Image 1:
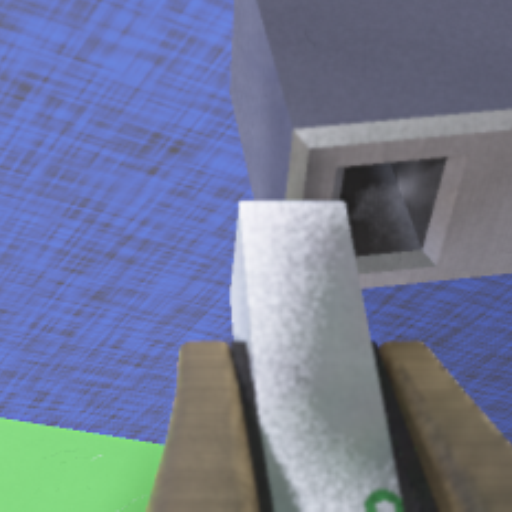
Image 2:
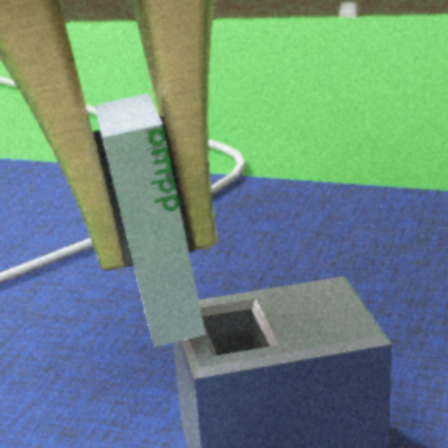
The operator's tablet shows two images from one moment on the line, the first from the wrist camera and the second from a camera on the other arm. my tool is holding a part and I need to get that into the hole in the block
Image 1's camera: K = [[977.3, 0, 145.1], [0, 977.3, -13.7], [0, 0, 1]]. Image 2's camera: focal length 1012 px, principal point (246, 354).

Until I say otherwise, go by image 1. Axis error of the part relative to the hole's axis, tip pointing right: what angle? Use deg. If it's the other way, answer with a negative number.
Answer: 5.5
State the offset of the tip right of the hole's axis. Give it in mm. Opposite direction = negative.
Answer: -13.8
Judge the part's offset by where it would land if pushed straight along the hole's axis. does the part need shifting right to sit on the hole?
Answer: yes
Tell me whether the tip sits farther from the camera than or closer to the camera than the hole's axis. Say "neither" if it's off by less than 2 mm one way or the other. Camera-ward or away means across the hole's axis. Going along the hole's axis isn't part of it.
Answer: Closer
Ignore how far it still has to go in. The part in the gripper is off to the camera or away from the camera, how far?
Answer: To the camera, 5.2 mm.
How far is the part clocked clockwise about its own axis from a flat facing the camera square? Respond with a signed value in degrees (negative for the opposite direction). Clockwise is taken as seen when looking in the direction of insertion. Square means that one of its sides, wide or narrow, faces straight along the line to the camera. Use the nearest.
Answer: 9.4
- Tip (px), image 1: (284, 247)
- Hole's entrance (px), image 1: (389, 220)
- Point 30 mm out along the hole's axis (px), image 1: (471, 452)
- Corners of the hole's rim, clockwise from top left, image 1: (348, 174), (452, 164), (426, 260), (332, 270)
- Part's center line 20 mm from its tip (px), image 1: (303, 403)
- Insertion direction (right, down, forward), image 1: [-0.10, -0.64, 0.76]
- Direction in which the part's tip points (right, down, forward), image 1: [0.00, -0.65, 0.76]
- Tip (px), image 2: (173, 321)
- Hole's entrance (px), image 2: (234, 326)
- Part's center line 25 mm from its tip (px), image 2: (153, 229)
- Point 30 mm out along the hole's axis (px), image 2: (227, 214)
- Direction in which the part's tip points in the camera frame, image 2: [0.15, 0.82, 0.56]
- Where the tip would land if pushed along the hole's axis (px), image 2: (175, 333)
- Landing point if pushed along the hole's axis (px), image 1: (278, 224)
